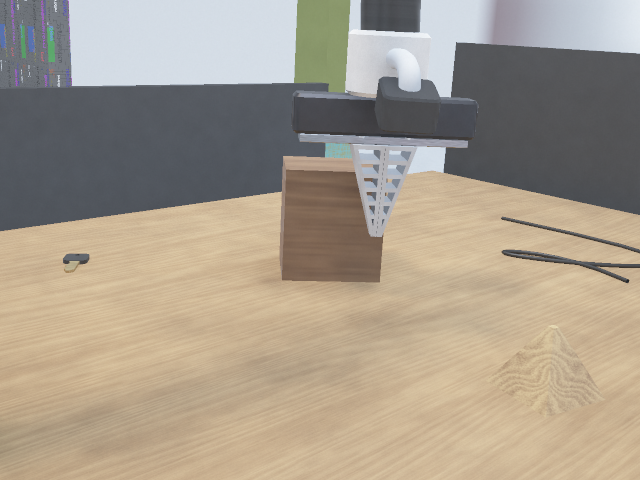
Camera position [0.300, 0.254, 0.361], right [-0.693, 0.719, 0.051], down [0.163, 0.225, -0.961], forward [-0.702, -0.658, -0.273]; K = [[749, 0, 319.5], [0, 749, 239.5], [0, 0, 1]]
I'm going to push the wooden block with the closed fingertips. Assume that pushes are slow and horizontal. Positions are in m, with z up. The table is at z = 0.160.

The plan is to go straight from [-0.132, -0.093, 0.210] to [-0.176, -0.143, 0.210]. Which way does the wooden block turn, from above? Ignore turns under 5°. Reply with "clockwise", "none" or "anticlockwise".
anticlockwise
